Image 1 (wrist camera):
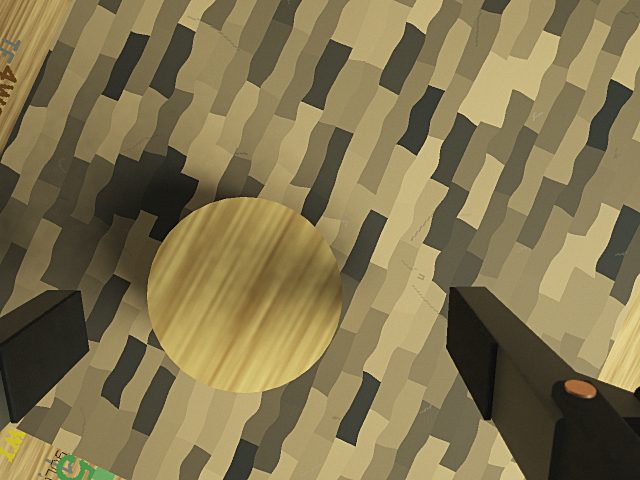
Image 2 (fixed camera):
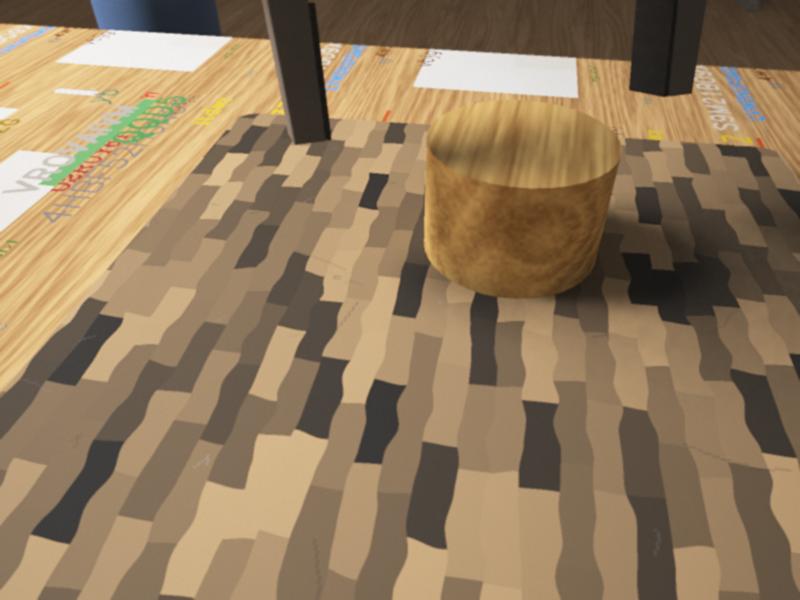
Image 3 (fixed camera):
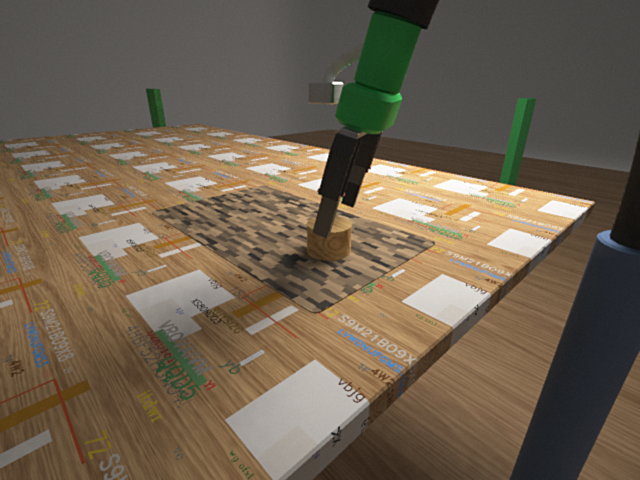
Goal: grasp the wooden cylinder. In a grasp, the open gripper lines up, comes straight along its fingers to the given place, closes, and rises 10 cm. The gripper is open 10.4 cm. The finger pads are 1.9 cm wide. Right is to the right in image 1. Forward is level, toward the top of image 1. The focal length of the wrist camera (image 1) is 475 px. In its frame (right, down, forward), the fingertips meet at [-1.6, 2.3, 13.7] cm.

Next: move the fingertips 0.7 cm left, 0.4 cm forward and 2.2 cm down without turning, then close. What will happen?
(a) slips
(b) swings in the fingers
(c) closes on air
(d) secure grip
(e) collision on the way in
d
